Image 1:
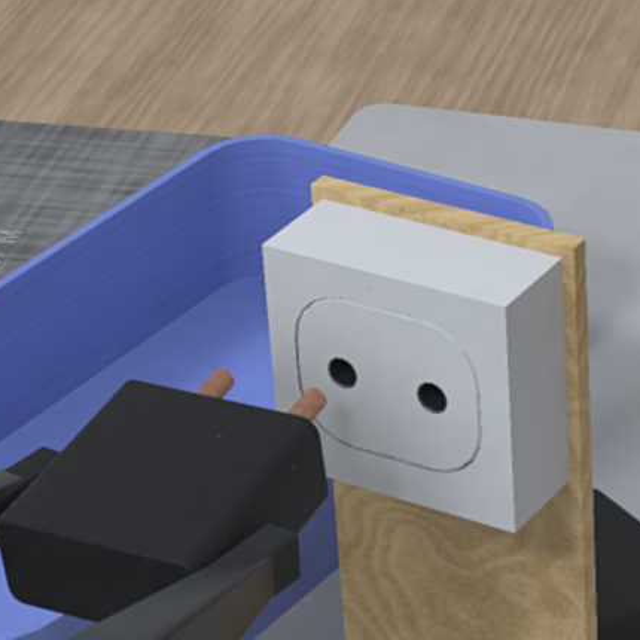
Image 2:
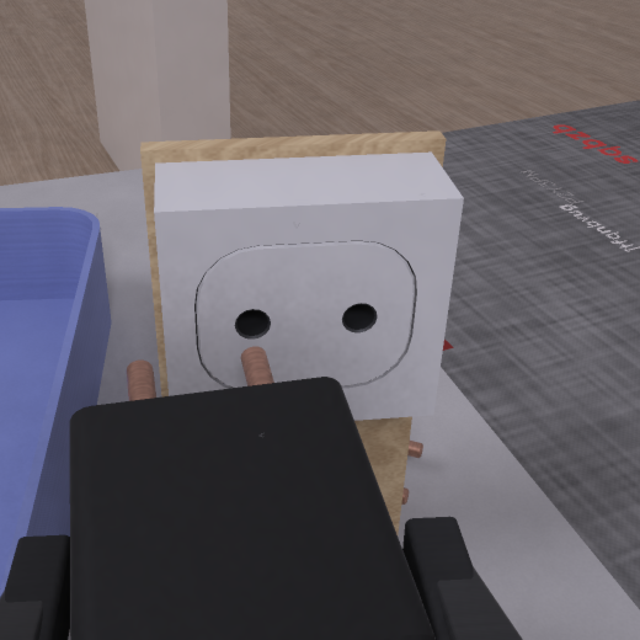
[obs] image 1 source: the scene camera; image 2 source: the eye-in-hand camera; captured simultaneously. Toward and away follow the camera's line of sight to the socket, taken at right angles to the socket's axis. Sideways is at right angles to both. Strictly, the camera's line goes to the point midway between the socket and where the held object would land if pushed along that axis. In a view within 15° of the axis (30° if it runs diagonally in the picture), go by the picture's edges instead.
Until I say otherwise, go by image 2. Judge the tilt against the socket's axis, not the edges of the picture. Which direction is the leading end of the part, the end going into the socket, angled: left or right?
left
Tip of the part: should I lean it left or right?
Right.
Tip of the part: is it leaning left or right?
Left.
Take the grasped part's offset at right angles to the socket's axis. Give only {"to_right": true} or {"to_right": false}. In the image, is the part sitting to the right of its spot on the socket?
{"to_right": false}
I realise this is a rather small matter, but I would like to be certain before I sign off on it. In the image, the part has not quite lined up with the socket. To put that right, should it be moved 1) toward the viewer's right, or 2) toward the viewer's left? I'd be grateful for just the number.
1
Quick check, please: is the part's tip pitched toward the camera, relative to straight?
Yes
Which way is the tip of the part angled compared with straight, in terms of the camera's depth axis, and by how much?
Toward the camera, 6°
